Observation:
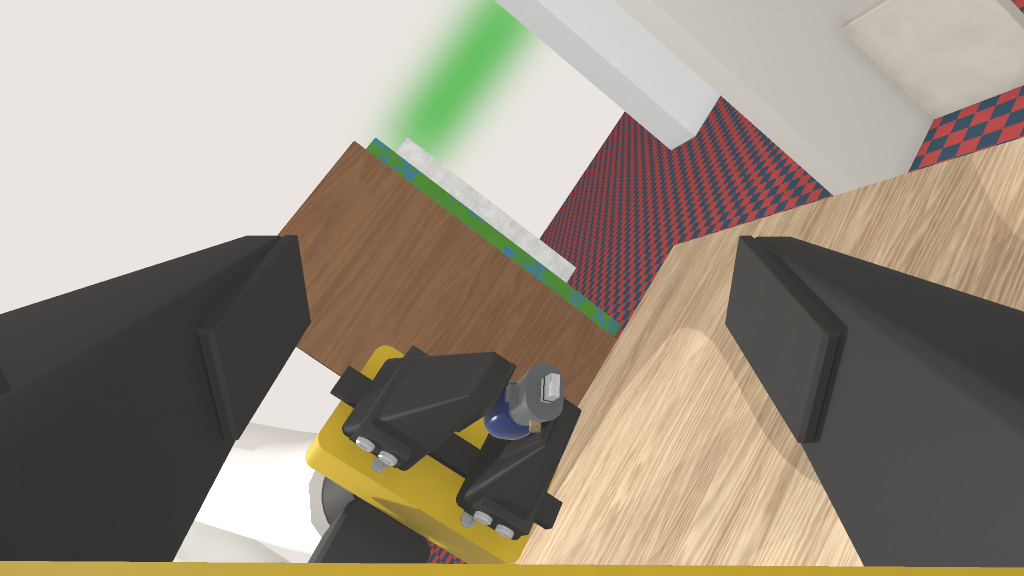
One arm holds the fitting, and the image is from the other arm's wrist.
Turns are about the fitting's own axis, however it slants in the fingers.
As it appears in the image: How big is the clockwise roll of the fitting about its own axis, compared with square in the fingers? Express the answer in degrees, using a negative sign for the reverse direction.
-23

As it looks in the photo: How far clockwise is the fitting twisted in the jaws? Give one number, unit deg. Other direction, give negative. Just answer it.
-23
